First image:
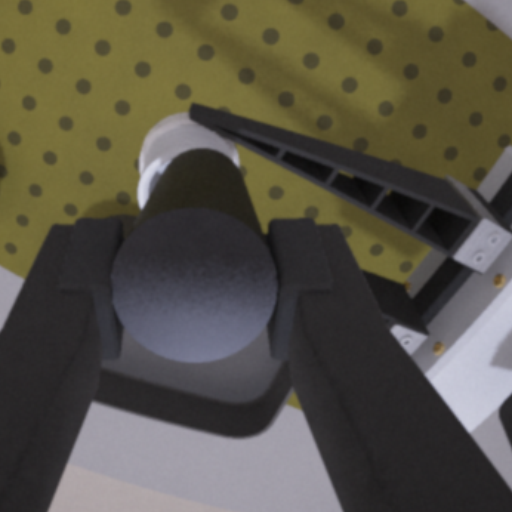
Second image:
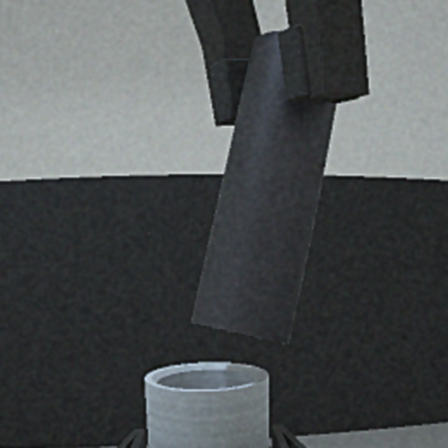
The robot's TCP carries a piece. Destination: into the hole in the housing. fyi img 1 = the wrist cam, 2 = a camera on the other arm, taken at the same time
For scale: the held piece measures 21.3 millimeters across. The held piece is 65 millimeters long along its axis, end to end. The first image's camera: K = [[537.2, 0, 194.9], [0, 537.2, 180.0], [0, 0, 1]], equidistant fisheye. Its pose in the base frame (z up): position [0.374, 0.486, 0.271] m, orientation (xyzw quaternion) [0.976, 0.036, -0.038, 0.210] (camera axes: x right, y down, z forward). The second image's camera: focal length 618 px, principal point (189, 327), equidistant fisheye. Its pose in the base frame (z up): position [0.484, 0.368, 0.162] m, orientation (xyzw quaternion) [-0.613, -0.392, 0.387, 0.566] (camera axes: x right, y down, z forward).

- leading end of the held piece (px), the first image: (201, 190)
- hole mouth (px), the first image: (188, 196)
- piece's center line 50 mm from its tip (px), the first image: (196, 252)
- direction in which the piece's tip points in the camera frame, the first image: [0.03, -0.17, 0.98]
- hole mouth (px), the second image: (206, 375)
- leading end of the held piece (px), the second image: (239, 333)
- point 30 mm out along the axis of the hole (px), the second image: (202, 235)
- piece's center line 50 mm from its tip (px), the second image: (286, 113)
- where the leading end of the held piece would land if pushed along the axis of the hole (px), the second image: (240, 374)
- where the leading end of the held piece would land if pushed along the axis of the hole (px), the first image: (201, 174)
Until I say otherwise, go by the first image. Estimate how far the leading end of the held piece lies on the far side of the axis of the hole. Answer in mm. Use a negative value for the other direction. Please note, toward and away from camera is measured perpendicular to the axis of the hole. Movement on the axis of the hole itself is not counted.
-6.4
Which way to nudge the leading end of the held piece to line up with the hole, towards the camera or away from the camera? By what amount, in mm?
away, 6.4 mm
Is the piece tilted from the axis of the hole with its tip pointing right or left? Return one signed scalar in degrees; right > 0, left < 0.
1
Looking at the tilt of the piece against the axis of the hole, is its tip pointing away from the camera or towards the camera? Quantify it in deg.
away, 17 deg
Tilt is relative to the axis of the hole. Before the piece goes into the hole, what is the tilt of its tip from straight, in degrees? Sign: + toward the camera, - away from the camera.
-17°
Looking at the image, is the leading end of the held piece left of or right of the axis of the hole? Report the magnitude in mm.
right, 3.5 mm
